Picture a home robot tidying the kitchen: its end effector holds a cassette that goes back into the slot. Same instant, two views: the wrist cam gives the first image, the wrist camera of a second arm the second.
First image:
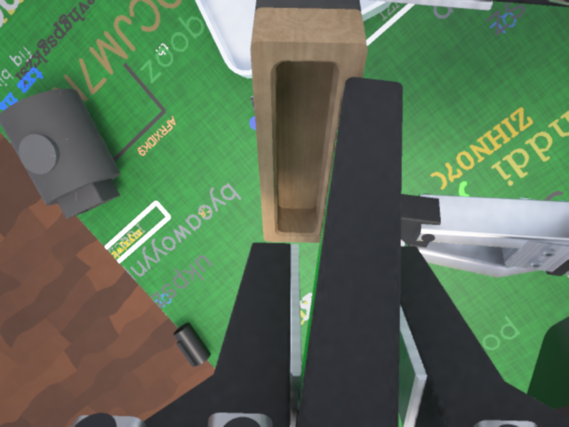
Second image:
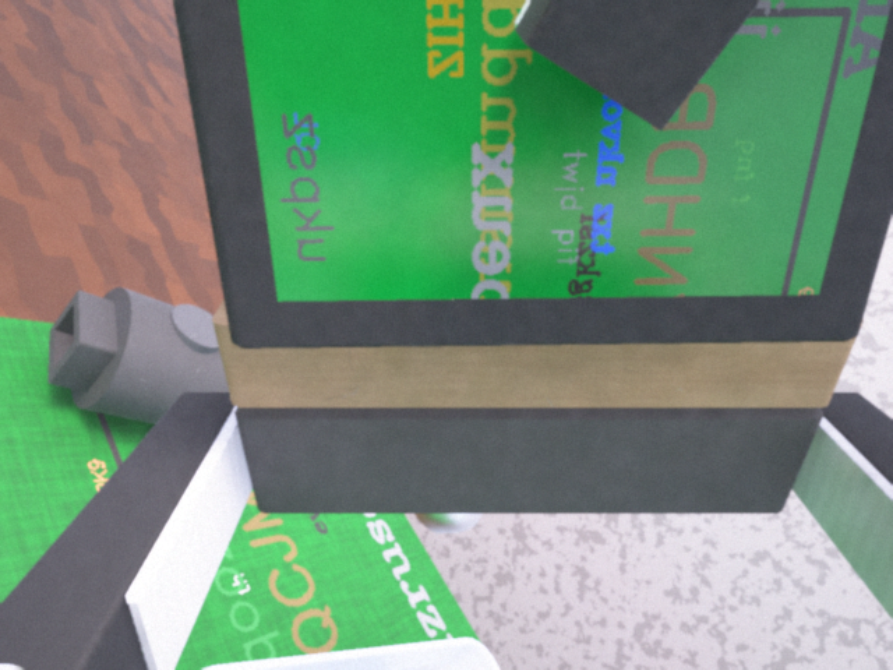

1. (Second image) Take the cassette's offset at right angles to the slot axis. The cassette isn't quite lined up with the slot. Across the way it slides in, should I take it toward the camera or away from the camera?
away

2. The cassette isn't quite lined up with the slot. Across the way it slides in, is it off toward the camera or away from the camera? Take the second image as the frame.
toward

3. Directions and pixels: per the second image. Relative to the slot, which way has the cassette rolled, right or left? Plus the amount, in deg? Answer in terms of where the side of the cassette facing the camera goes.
0°

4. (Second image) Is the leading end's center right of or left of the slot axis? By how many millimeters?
right, 1.4 mm

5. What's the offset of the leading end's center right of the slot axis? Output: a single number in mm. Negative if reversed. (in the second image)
1.4

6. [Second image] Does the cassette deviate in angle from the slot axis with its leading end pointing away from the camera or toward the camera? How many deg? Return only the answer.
toward, 8°

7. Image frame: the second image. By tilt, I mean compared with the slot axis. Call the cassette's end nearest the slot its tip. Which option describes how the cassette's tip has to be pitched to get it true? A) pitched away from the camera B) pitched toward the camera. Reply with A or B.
A

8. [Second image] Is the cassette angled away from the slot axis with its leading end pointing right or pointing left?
right

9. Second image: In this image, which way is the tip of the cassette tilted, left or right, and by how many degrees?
Right, 2 degrees
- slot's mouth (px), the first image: [301, 171]
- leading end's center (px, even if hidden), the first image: [351, 178]
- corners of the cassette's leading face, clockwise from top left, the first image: [349, 77], [400, 82], [353, 239], [322, 234]
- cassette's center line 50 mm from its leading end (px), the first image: [329, 395]
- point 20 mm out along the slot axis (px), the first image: [301, 241]
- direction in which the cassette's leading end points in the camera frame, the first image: [0.17, -0.82, 0.55]
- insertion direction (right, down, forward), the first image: [0.02, -0.83, 0.56]
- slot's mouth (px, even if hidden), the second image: [527, 278]
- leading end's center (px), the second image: [537, 325]
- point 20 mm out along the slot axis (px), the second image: [542, 103]
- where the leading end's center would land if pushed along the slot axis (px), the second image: [536, 335]
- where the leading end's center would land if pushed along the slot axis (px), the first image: [351, 174]
